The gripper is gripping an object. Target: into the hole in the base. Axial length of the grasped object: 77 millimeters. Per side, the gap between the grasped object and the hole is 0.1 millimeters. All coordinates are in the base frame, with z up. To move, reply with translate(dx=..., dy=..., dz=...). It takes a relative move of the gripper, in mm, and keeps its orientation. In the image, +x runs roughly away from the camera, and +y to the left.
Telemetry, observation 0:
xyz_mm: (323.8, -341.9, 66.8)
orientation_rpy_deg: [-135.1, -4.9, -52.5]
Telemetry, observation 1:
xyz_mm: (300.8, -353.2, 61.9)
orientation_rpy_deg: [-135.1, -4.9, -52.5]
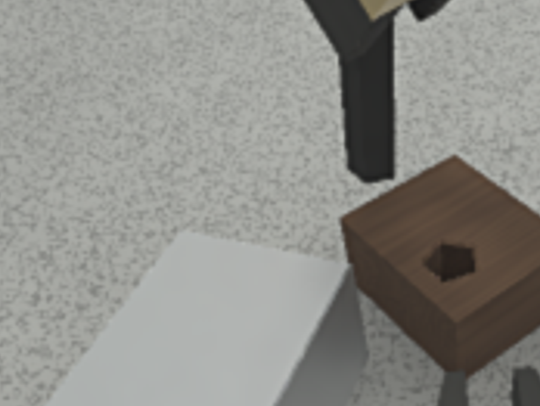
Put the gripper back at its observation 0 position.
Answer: translate(dx=23.0, dy=11.3, dz=4.9)
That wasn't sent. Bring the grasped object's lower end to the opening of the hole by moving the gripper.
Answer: translate(dx=-24.2, dy=-20.3, dz=-12.8)
